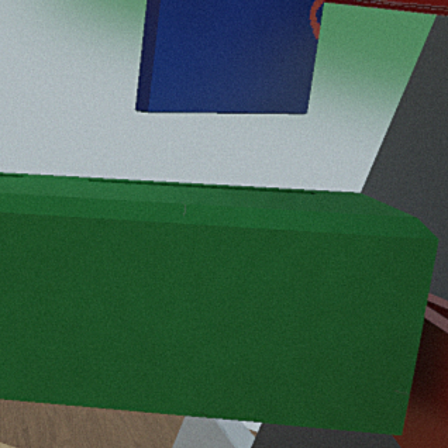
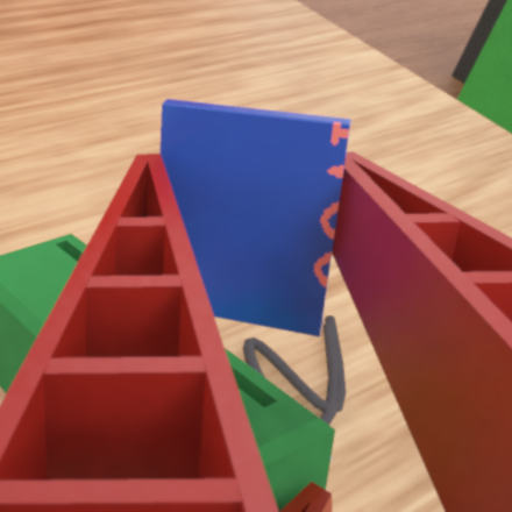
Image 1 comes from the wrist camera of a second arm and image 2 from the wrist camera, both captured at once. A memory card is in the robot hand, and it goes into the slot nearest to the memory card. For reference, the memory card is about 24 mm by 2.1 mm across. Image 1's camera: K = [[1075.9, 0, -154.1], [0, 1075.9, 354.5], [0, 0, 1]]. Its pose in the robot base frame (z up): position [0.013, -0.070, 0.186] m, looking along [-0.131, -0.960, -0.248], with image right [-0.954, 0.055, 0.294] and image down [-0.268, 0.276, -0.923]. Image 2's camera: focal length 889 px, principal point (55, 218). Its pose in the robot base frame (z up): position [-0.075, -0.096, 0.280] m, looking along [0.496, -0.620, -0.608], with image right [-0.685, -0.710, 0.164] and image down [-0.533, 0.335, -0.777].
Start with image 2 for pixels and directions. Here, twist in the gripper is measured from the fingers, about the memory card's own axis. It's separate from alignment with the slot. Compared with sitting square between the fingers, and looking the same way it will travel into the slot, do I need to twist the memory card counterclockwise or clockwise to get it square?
counterclockwise
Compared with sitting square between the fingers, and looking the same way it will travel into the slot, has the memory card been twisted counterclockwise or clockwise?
clockwise
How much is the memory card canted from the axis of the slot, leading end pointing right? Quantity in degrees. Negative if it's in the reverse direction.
0.0
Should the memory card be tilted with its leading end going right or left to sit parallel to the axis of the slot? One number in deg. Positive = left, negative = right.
0.0
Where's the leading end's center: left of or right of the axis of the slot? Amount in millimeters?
Right, 2.7 mm
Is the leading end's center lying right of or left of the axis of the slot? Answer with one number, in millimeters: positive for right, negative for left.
+2.7
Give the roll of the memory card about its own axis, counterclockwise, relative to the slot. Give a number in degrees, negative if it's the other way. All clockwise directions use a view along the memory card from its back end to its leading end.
+37.2
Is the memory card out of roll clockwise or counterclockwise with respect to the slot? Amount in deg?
Counterclockwise, 37.2 degrees
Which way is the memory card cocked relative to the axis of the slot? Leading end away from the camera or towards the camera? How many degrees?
0.0 degrees
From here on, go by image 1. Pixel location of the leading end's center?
(224, 113)
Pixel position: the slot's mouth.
(199, 186)
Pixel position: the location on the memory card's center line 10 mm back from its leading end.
(236, 19)
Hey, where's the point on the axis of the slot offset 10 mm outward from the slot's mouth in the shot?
(211, 94)
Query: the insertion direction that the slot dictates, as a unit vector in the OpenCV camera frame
[-0.04, 0.96, 0.27]
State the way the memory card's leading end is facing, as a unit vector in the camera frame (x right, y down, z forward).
[-0.04, 0.96, 0.27]
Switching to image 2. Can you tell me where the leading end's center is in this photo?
(235, 317)
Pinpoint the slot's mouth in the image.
(213, 360)
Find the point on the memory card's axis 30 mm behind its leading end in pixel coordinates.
(252, 125)
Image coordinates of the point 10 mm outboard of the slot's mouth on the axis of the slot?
(218, 304)
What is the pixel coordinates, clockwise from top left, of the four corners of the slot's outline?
(157, 324), (170, 319), (277, 401), (264, 407)
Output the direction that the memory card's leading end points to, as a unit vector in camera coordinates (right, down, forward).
[0.02, 0.89, 0.46]
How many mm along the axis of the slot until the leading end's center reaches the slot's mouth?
8.0 mm
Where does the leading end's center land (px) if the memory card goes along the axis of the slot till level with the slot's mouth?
(231, 362)
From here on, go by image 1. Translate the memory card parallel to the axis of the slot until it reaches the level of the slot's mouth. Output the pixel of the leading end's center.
(214, 185)
